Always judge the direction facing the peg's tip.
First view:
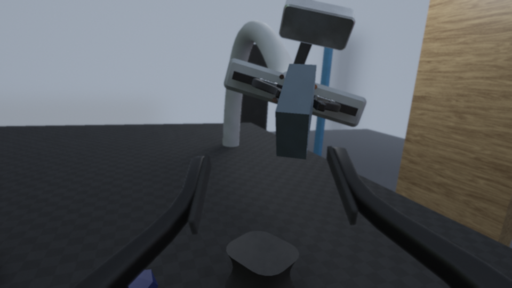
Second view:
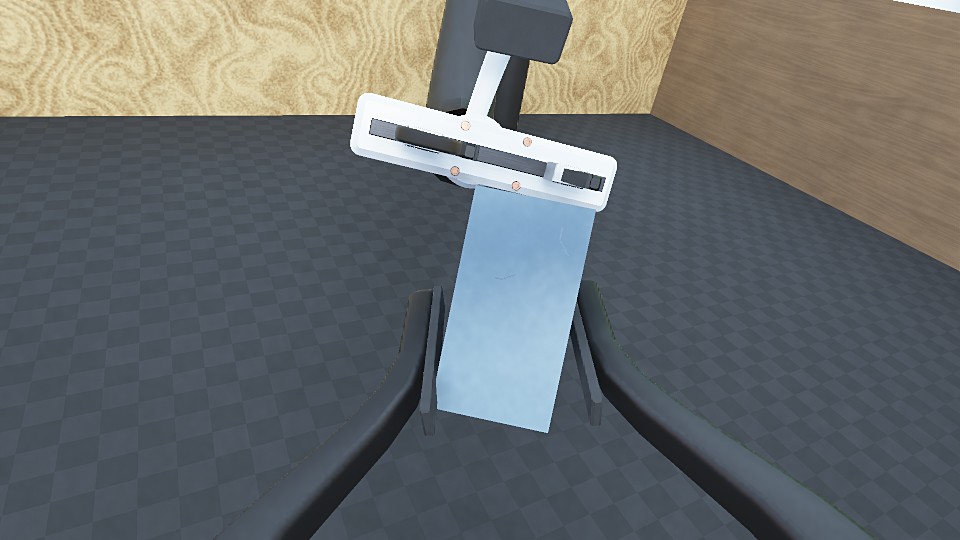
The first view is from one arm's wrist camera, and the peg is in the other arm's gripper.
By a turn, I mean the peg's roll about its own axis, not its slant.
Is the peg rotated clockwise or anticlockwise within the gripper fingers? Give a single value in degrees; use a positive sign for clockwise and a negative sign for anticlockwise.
-16
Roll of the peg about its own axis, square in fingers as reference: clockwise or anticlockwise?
Anticlockwise
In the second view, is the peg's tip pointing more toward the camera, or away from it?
Away
